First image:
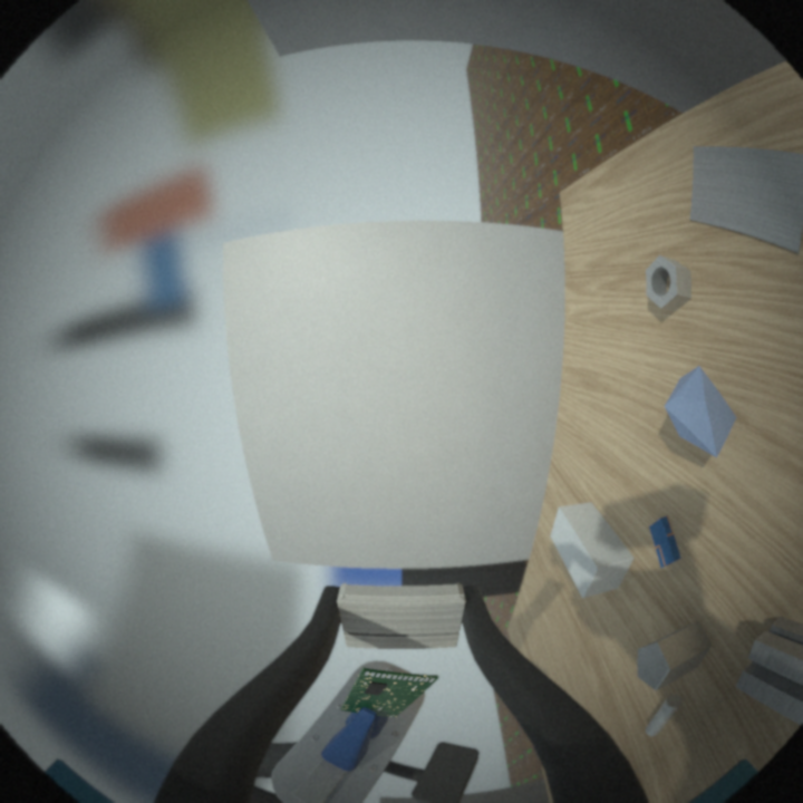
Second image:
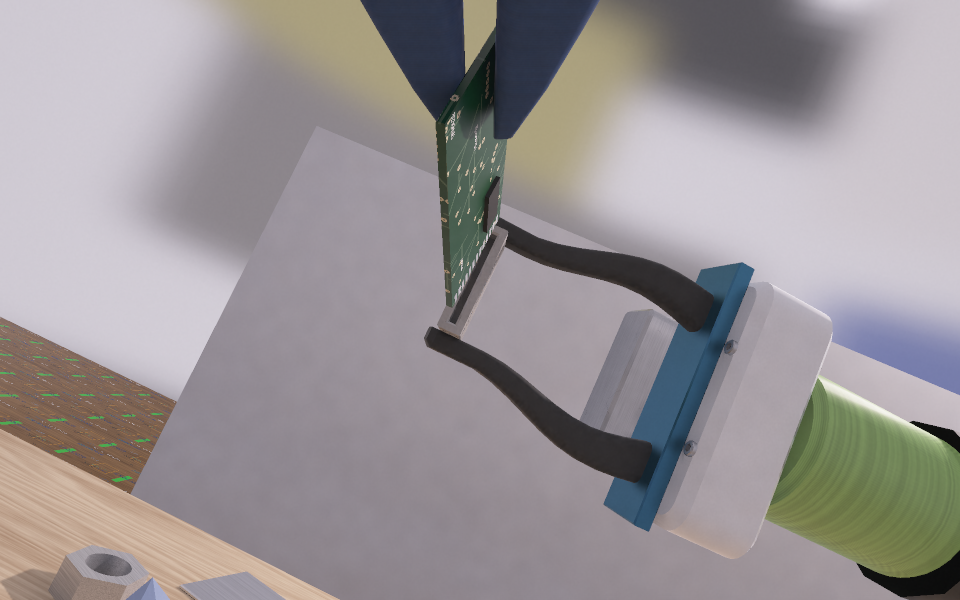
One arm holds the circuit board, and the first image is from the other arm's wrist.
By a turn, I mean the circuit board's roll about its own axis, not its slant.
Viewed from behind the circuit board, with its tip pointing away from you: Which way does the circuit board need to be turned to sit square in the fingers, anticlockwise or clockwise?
anticlockwise
